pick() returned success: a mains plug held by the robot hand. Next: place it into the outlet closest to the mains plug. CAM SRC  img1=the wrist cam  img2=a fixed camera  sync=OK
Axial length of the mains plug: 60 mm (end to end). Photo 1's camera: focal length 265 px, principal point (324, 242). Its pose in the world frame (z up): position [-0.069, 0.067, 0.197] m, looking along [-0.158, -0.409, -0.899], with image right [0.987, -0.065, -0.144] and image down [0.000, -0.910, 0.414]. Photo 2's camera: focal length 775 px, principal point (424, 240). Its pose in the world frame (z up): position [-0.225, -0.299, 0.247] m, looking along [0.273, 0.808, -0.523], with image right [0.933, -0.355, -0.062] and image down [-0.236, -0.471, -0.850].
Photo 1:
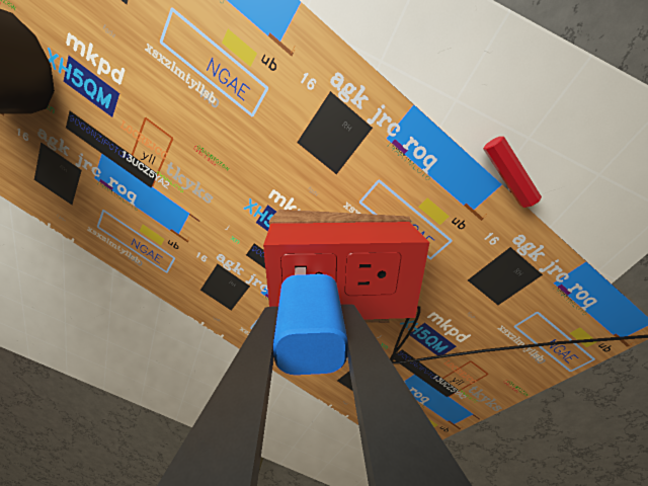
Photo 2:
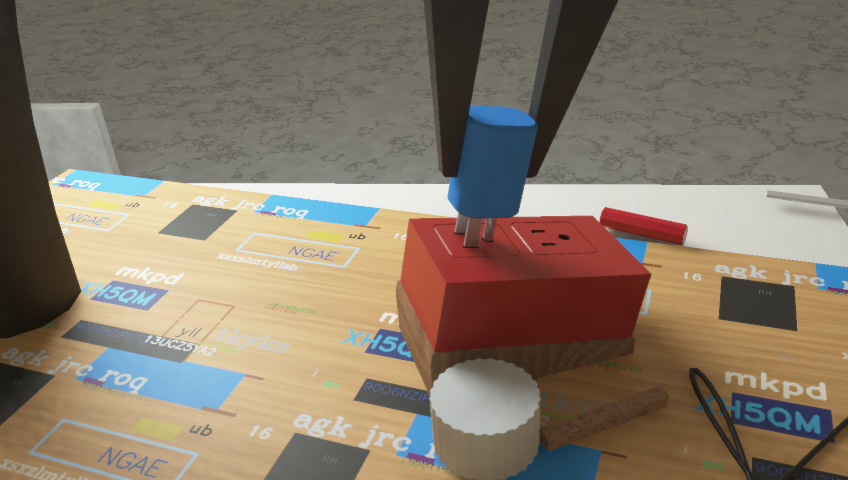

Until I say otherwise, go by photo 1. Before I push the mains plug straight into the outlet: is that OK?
Yes. It's lined up and straight, so push it straight in.
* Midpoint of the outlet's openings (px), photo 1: (309, 276)
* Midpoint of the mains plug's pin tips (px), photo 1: (309, 276)
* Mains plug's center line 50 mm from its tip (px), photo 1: (310, 336)
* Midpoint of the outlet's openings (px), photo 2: (476, 239)
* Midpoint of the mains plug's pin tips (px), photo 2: (476, 239)
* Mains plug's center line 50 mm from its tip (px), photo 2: (495, 138)
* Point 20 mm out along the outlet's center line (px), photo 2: (483, 200)
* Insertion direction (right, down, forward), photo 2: [-0.13, 0.87, 0.47]
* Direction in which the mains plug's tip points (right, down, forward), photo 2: [-0.14, 0.87, 0.47]
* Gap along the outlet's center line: 0.2 mm
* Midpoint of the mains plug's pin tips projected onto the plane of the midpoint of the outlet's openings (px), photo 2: (475, 239)
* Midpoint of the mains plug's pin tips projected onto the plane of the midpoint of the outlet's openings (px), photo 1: (309, 276)
